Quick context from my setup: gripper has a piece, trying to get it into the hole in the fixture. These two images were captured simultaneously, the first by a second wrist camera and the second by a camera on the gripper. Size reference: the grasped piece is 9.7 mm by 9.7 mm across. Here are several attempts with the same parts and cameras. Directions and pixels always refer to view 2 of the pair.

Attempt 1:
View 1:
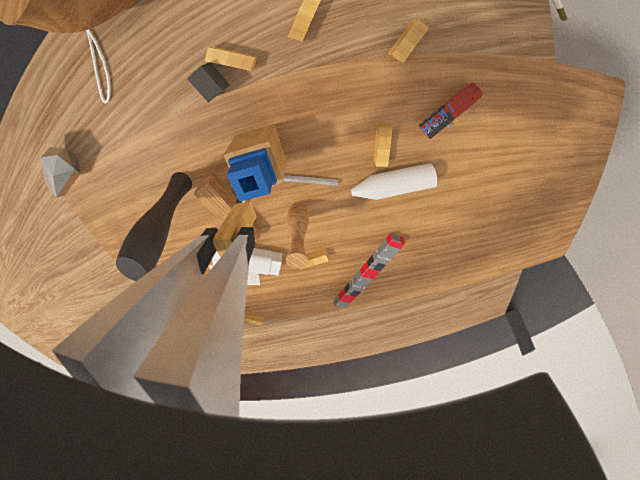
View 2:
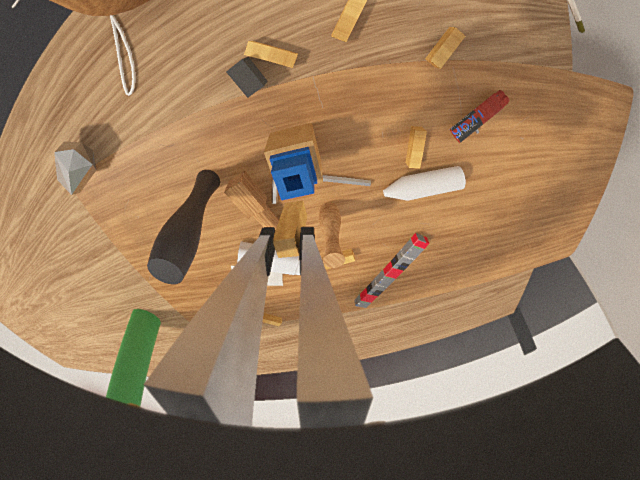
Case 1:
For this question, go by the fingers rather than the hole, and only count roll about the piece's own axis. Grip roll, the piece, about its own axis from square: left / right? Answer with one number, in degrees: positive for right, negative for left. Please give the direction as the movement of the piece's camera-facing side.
-12
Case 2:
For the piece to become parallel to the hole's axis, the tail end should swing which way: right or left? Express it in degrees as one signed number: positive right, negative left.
+7
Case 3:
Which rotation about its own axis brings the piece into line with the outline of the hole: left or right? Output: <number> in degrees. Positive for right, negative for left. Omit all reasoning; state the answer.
-2
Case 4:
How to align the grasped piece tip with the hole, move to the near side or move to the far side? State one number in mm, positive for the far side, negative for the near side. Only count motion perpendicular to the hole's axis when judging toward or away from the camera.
-1
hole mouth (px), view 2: x=293, y=183
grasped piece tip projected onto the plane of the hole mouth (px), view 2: x=297, y=184
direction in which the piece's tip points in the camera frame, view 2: [0.06, -0.60, 0.80]
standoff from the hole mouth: 24 mm

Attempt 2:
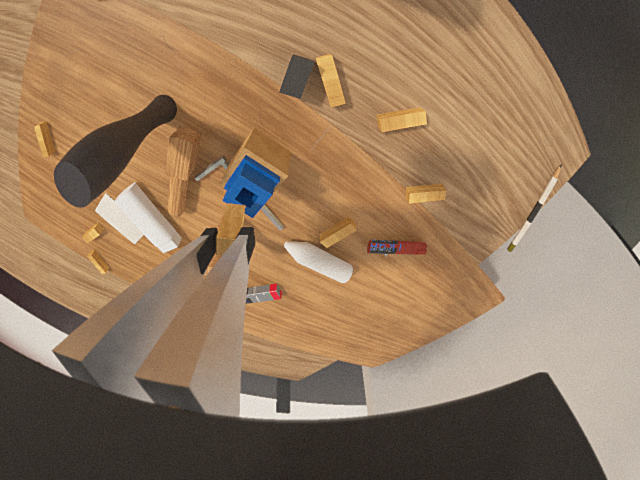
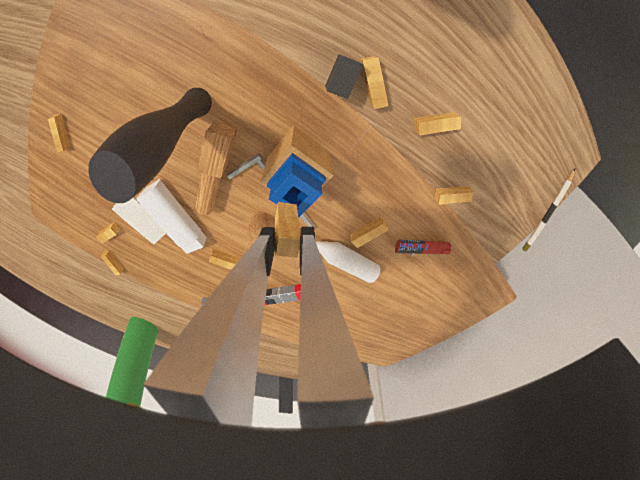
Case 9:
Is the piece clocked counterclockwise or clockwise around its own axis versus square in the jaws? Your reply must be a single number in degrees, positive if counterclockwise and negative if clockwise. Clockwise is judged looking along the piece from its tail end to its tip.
-13
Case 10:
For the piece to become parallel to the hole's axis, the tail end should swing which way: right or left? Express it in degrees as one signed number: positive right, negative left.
-5
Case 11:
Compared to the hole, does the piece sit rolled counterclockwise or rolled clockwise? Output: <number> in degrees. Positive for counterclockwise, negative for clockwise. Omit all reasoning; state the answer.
+26
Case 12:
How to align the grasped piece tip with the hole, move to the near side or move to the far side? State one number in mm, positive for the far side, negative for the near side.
-3
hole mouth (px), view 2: x=295, y=197
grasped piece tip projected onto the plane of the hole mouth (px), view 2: x=286, y=201
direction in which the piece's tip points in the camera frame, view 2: [-0.14, -0.56, 0.81]
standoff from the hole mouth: 9 mm

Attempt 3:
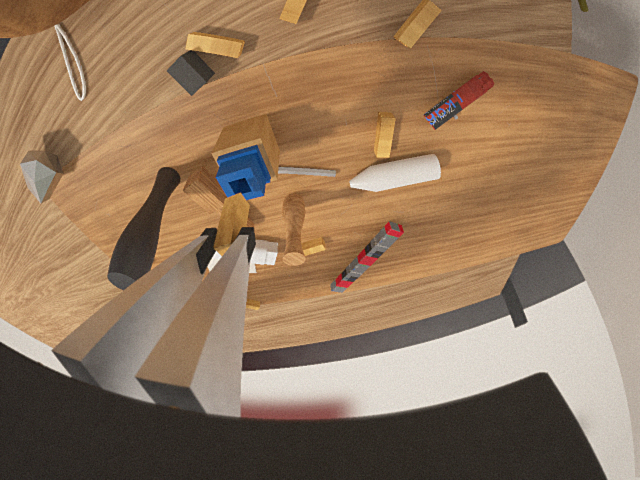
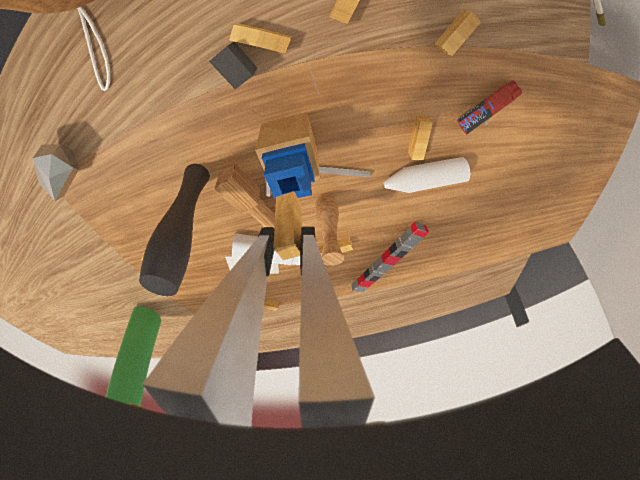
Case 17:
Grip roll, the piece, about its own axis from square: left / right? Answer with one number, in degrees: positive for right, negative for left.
-20
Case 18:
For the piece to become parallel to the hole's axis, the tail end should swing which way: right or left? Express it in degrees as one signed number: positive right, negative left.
0
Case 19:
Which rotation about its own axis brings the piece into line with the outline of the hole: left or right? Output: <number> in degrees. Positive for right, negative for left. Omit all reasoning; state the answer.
+7
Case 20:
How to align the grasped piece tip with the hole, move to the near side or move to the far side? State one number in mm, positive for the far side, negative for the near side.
0
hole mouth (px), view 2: x=288, y=185
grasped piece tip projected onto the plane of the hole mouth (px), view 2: x=289, y=185
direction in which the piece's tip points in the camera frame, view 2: [-0.07, -0.78, 0.63]
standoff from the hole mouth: 12 mm

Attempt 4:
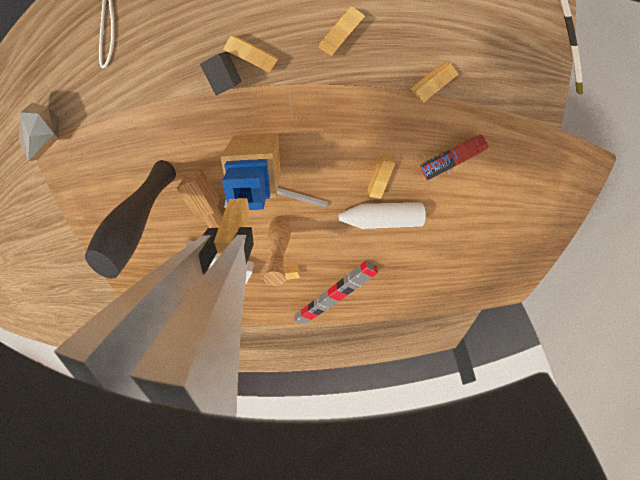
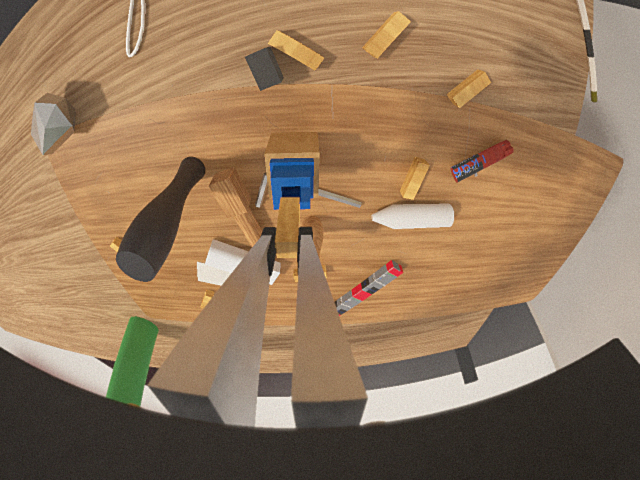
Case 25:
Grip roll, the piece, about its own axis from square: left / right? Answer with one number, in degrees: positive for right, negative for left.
0
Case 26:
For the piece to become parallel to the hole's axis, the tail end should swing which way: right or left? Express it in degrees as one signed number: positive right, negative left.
0
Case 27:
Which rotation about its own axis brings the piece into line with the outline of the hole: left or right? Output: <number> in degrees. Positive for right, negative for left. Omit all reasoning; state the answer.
0
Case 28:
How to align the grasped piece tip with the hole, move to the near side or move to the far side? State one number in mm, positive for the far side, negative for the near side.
0
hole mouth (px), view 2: x=291, y=194
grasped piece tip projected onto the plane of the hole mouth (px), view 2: x=291, y=194
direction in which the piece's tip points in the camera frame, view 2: [-0.04, -0.69, 0.72]
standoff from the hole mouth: 10 mm
